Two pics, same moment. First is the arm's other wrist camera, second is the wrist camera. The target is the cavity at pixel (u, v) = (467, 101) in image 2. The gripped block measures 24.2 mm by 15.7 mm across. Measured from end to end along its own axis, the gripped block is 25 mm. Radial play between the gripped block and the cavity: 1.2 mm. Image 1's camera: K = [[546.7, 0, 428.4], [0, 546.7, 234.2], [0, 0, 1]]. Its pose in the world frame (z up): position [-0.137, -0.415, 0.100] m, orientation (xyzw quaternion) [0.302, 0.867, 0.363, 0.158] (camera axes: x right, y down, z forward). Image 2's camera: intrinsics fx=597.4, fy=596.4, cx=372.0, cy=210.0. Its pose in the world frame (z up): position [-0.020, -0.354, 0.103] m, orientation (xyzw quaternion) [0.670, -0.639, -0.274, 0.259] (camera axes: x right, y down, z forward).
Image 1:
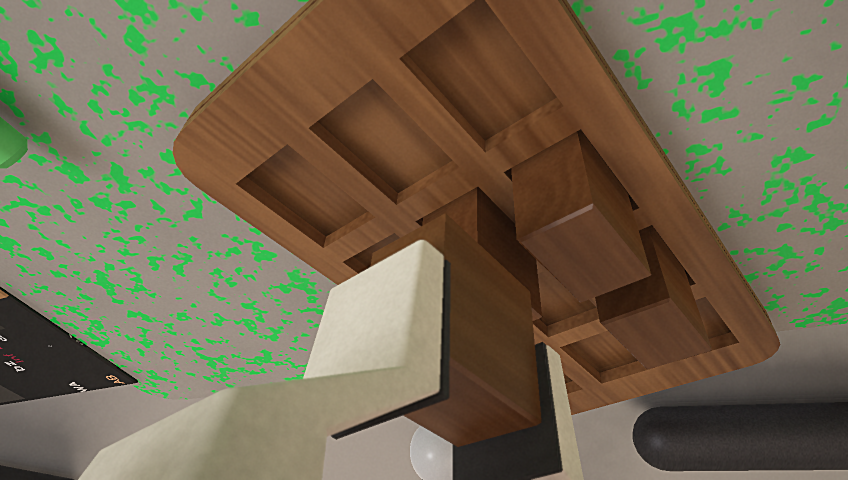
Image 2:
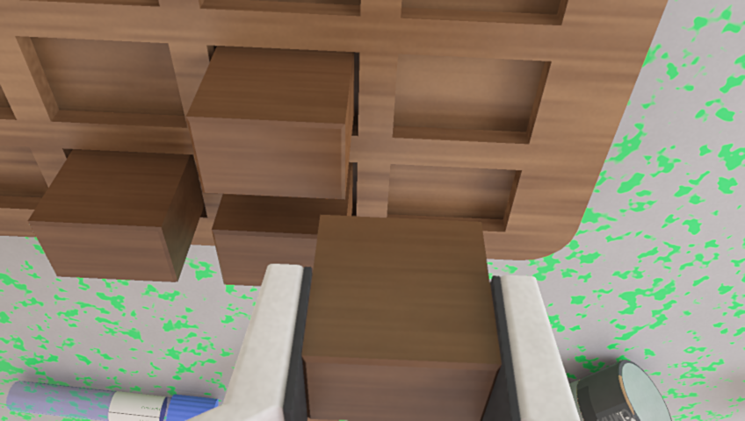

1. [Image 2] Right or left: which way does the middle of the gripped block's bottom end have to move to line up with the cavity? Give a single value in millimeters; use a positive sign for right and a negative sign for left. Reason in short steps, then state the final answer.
Leading end at (397, 250), cavity at (467, 101)
Gap along the axis ≈ 29.2 mm
Pushed straight in, it lands at (398, 138)
Its miss has a component of 71.1 px left
Scale that way ≈ 5.32 px/mm
Offset = 71.1 / 5.32 = 13.4 mm
Answer: 13.4
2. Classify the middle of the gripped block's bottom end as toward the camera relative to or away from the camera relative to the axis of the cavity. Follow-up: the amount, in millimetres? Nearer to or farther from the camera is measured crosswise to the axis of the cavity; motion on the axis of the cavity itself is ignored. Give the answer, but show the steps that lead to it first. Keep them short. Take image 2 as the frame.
Image 2: leading end at (397, 250), cavity at (467, 101)
Image 1: leading end at (453, 270), cavity at (385, 148)
Let g be the gap along the axis, d the offset away from image 2's camera, and s the offset to the right in image 2
s ≈ -13.4 mm
In image 2 it looks 21.3 mm out along the axis: 0.57 g + 0.82 d + 0.09 s = 21.3
In image 1 it looks 18.4 mm out along the axis: 0.62 g - 0.68 d - 0.4 s = 18.4
Solving: g = 29.0 mm, d = 7.3 mm
Answer: Away, 7.3 mm
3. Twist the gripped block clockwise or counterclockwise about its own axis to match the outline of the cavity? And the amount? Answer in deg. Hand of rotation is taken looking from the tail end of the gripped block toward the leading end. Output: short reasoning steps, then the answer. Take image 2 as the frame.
Across its leading end, its midline runs from (325, 247) to (469, 253)
Matched to the cavity, that would run from (325, 247) to (469, 253)
So it's rolled about 0°
Answer: 0°
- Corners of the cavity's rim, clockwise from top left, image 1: (308, 128), (372, 78), (459, 167), (396, 204)
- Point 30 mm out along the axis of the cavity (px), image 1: (366, 257)
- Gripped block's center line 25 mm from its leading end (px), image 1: (449, 405)
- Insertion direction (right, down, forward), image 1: [0.05, -0.72, 0.69]
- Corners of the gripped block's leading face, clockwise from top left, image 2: (324, 214), (476, 221), (463, 282), (326, 276)
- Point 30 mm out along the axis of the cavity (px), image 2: (483, 216)
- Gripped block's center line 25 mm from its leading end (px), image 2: (397, 394)
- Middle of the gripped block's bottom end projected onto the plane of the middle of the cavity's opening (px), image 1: (456, 163)
